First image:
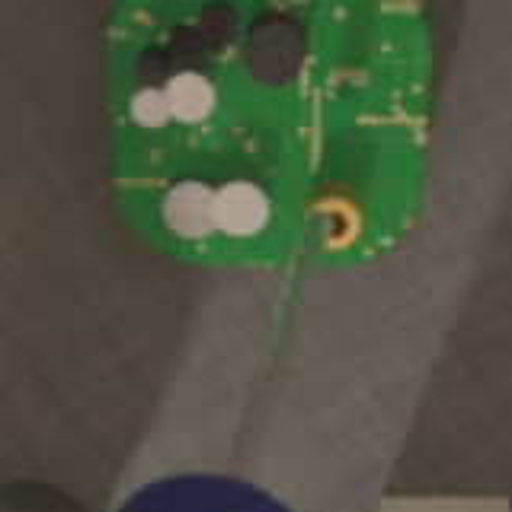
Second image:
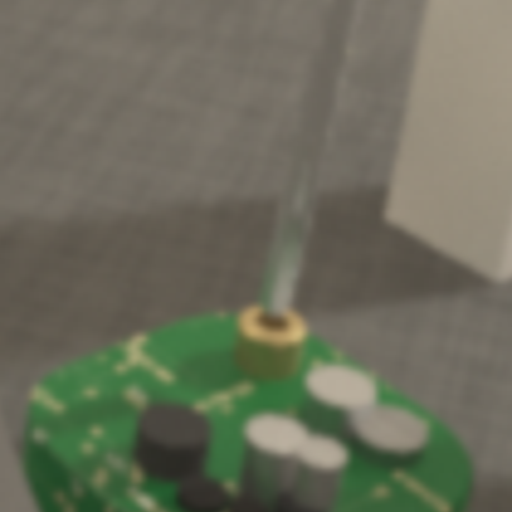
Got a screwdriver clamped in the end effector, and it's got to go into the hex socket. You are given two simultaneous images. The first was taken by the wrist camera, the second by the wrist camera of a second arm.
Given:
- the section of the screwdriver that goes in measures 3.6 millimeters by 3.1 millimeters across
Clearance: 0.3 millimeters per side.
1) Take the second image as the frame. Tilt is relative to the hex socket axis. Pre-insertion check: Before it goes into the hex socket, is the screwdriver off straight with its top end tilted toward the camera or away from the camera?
Its top end is tilted 7° toward the camera.

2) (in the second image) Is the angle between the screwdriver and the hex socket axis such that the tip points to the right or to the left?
Left

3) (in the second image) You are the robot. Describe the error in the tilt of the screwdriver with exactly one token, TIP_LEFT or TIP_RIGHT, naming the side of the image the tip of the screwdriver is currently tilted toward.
TIP_LEFT

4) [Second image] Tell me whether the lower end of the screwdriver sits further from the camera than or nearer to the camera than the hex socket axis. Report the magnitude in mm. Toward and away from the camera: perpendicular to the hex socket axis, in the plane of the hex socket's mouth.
2.8 mm nearer

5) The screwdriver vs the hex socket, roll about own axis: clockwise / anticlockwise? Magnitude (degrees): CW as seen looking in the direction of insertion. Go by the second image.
Hard to tell from this view: somewhere between 21 degrees clockwise and 7 degrees anticlockwise. A closer look or another angle would help.
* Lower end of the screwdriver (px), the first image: [319, 221]
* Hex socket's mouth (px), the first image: [333, 225]
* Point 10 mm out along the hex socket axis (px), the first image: [331, 263]
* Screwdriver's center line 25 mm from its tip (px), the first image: [291, 309]
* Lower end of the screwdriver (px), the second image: [273, 307]
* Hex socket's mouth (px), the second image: [272, 321]
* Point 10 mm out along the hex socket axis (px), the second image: [286, 243]
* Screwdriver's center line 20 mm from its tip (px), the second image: [307, 156]
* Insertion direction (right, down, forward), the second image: [-0.08, 0.89, 0.45]
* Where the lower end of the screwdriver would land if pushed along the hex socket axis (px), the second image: [269, 334]
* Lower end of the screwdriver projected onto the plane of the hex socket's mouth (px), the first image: [320, 208]

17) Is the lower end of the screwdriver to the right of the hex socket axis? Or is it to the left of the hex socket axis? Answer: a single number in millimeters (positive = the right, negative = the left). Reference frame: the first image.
-1.7

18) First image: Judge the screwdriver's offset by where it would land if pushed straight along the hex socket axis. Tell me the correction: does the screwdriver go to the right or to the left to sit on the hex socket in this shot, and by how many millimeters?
To the right, 1.7 millimeters
